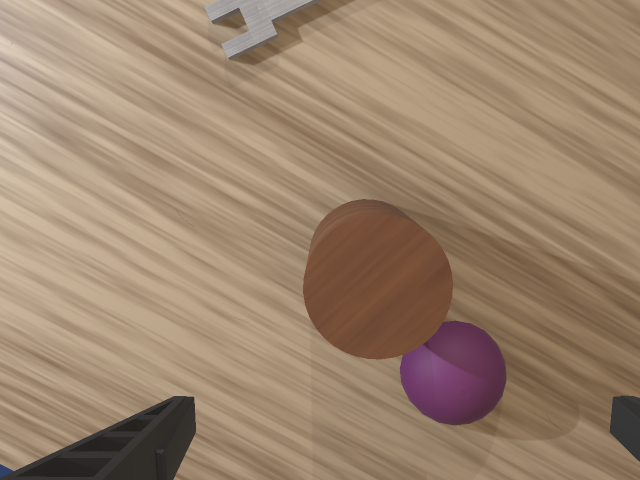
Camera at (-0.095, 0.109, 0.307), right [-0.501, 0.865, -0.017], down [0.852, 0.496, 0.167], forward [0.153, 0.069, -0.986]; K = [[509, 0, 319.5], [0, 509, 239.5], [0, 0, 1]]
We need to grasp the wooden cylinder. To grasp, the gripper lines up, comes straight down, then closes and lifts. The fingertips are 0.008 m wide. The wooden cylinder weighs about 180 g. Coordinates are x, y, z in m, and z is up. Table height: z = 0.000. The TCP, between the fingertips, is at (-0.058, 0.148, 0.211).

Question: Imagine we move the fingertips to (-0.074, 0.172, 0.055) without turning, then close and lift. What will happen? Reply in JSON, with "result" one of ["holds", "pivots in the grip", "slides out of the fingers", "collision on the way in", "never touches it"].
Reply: {"result": "collision on the way in"}
